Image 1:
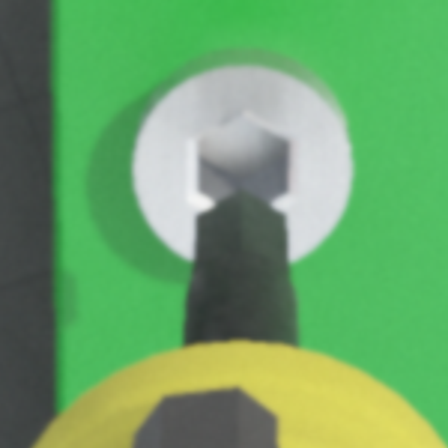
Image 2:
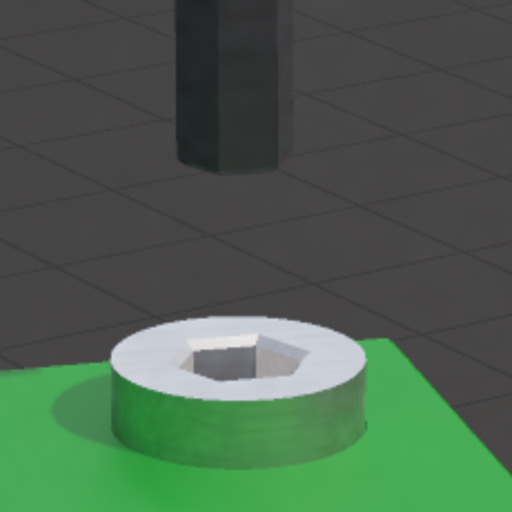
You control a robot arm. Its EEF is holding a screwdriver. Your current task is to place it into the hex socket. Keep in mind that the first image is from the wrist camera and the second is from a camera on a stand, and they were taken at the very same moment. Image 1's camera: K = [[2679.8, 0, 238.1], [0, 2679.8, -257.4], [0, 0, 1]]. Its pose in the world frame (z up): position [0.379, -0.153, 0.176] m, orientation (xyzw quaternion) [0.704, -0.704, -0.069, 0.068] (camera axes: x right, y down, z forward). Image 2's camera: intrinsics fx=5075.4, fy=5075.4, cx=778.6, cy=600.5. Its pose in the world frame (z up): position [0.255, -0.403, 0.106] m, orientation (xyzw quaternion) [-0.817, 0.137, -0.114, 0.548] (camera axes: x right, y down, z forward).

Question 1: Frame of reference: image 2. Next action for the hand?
It's lined up and straight, so push it straight in.
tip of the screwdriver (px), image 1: (241, 236)
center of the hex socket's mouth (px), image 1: (242, 170)
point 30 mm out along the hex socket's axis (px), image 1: (242, 372)
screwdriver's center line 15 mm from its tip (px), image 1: (240, 342)
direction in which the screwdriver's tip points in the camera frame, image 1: [0.00, -0.19, 0.98]
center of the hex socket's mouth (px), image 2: (238, 357)
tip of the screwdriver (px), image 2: (235, 161)
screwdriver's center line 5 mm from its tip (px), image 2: (234, 69)
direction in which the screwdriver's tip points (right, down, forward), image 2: [-0.03, 0.93, 0.37]
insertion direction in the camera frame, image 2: [-0.04, 0.93, 0.37]
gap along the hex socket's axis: 10.9 mm
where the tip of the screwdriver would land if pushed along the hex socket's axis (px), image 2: (236, 357)
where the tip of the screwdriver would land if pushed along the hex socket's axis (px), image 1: (241, 171)
